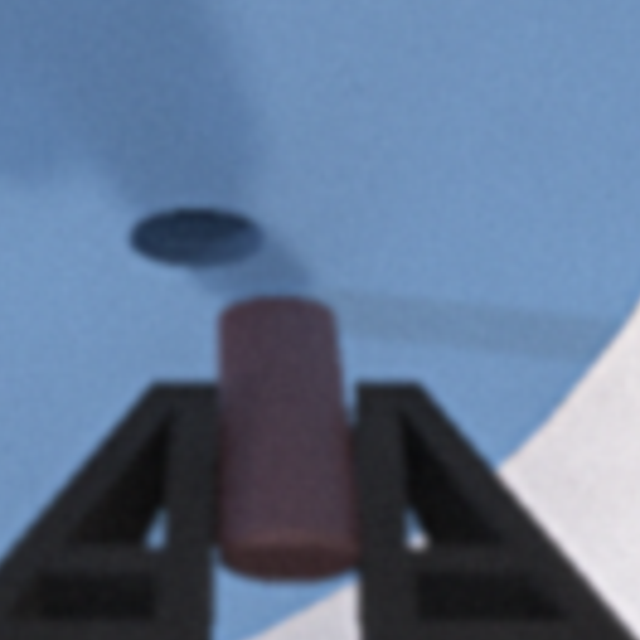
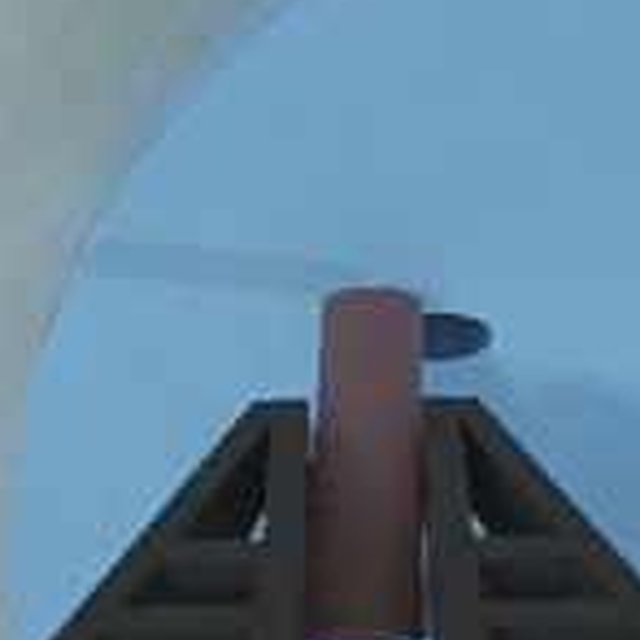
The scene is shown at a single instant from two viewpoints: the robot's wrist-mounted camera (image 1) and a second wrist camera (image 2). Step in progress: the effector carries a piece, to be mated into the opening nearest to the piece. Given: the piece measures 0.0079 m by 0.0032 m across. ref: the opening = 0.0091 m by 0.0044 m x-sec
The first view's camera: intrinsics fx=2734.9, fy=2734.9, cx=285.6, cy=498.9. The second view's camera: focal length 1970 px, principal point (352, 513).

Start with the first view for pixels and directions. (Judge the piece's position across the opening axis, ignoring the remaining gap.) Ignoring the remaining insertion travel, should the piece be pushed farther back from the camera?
No.
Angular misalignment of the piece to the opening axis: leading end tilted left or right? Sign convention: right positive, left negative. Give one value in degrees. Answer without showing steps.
-1.1
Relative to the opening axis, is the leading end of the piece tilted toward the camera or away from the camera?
away
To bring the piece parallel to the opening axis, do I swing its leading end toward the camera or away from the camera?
toward
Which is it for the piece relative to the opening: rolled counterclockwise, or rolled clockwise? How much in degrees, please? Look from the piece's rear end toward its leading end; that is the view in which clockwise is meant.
0.0°
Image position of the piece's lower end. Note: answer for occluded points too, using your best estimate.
(276, 315)
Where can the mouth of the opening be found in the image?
(196, 238)
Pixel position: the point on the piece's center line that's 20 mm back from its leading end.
(283, 427)
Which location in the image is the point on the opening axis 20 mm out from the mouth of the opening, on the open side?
(187, 384)
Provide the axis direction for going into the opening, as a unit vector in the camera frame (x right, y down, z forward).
[0.00, -0.52, 0.86]
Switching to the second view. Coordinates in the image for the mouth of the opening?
(437, 337)
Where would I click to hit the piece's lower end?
(371, 300)
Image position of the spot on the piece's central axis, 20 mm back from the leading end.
(368, 455)
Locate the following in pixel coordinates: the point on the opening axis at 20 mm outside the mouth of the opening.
(447, 461)
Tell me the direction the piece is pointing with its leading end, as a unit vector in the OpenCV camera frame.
[0.02, -0.64, 0.77]
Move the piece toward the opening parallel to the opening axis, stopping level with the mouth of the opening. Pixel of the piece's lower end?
(371, 287)
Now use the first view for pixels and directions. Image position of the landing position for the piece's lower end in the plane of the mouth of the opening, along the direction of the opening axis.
(276, 300)
